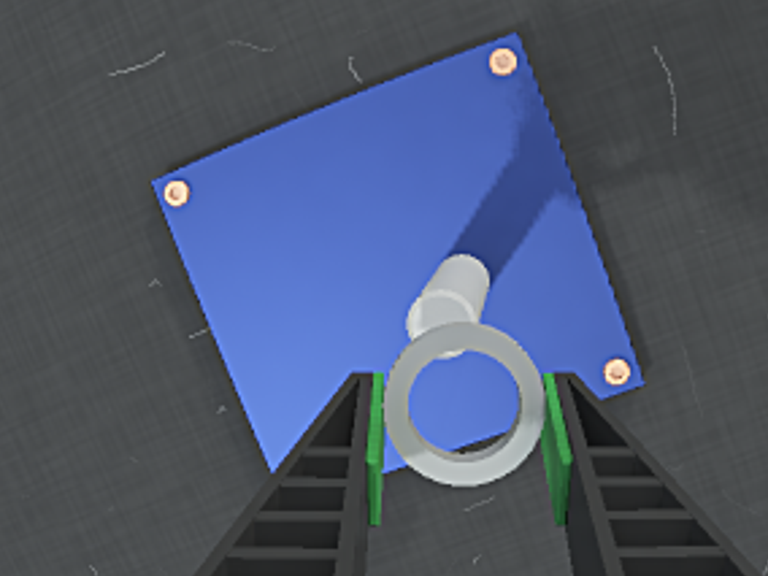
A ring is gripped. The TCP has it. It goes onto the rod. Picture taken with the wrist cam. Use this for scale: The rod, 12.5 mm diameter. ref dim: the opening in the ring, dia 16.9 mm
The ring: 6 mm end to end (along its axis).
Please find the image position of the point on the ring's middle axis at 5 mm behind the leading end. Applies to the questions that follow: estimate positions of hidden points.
(464, 405)
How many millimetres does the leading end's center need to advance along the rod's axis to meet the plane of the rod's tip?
Can't tell exactly when looking along the axis: roughly 23 to 43 mm. A side view would help.
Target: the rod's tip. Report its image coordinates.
(441, 325)
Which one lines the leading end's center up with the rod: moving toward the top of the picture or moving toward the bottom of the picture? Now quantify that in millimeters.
Up, 6.3 mm
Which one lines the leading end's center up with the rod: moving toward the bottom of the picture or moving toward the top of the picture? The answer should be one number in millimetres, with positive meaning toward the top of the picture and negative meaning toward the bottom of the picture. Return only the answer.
+6.3
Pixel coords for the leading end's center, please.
(463, 399)
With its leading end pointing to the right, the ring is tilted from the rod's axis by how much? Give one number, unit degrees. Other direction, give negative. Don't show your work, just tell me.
-5.7
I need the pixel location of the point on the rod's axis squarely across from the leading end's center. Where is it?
(425, 358)
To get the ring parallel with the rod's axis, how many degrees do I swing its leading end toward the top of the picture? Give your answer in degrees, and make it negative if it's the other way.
+3.8
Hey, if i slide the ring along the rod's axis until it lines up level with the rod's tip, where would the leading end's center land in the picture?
(473, 360)
